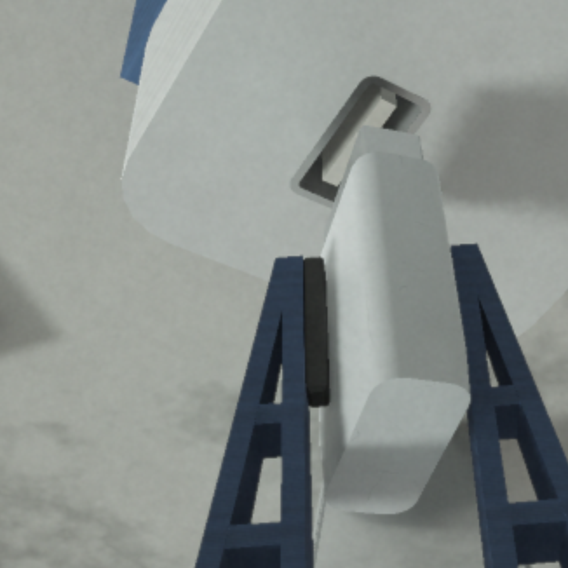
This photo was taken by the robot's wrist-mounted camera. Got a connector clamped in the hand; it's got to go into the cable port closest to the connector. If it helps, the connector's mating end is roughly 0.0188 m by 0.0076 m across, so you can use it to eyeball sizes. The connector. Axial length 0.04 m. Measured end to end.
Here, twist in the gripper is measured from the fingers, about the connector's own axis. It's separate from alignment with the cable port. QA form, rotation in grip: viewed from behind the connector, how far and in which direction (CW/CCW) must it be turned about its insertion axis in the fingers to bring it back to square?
19° CCW
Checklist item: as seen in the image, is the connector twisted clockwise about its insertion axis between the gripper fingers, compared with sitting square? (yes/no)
Yes
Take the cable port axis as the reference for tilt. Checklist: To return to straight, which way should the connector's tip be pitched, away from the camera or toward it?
The tip should be pitched 2° away from the camera.
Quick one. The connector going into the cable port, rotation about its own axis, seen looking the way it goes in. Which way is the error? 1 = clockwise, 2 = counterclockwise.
2
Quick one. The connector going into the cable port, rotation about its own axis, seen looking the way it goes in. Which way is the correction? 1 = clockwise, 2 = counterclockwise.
1
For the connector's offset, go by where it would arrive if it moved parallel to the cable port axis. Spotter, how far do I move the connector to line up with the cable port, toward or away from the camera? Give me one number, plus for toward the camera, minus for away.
+1 mm
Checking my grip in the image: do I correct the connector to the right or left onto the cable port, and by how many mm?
Left, 1 mm
